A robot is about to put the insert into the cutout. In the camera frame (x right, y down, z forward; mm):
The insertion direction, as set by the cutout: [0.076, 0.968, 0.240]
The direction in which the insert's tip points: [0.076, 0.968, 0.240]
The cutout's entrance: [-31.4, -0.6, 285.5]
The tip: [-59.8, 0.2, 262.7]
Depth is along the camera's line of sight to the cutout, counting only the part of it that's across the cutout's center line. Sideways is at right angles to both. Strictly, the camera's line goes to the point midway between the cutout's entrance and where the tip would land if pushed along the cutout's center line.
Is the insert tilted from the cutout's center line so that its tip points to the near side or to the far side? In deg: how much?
0.0°
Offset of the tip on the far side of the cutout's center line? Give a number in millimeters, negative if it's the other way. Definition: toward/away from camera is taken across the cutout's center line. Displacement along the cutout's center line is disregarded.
-16.7
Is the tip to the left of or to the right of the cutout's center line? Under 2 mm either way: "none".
left
